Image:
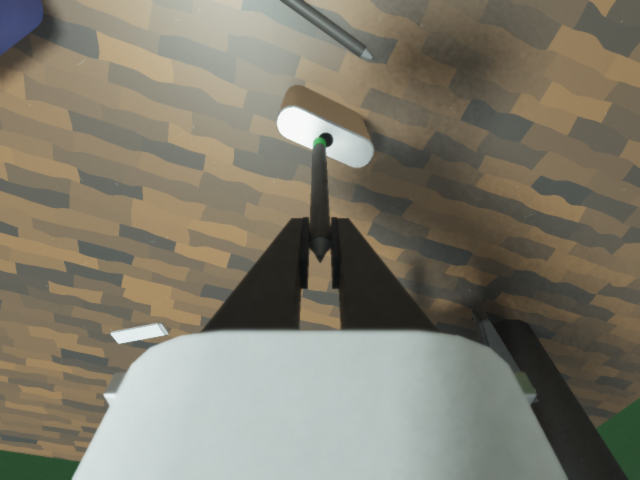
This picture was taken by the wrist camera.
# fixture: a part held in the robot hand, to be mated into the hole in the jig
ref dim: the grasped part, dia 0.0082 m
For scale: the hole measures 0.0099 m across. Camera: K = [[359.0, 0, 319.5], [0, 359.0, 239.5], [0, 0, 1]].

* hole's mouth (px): [325, 140]
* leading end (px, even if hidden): [319, 143]
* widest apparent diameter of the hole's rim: 16 px
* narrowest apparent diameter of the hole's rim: 15 px
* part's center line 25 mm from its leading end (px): [319, 157]
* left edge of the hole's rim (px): [317, 140]
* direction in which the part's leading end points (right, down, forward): [0.00, -0.55, 0.83]
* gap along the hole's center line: 1.1 mm
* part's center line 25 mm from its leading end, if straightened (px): [319, 157]
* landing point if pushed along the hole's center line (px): [319, 142]
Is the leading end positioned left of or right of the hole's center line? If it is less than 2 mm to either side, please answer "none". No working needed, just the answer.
left
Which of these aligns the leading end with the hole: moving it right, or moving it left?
right
